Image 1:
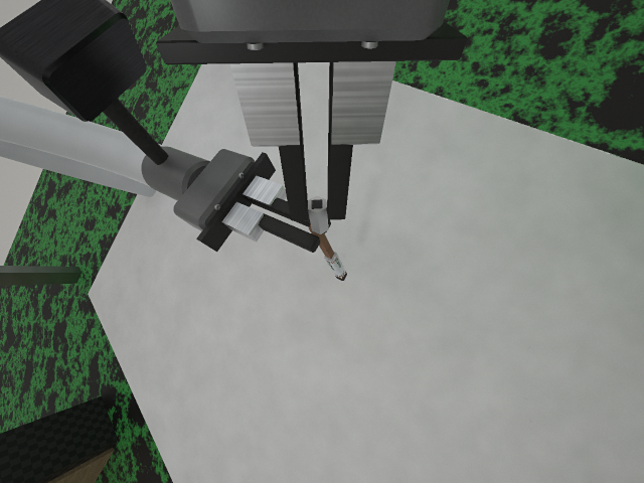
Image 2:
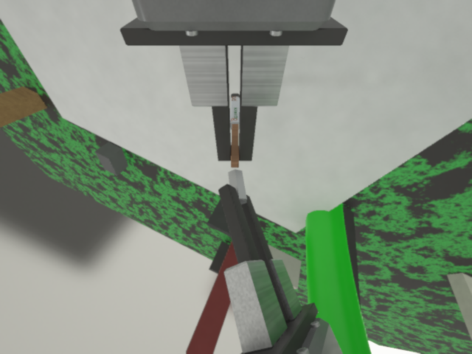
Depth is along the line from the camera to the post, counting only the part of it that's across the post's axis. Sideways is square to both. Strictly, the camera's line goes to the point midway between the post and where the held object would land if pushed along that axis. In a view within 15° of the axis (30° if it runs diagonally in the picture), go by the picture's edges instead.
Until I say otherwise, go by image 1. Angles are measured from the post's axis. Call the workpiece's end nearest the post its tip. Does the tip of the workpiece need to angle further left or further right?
Further right
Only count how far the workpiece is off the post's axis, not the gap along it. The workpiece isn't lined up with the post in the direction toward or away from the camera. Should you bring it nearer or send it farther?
Farther
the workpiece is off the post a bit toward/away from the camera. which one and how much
toward, 5 mm
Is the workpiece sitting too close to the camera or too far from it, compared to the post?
Too close
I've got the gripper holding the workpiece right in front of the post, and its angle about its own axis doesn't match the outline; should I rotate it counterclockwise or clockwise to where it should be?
Rotate it 31.9° clockwise.
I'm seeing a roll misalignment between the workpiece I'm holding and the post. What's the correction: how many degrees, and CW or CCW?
31.9° CW
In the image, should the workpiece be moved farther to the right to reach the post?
No
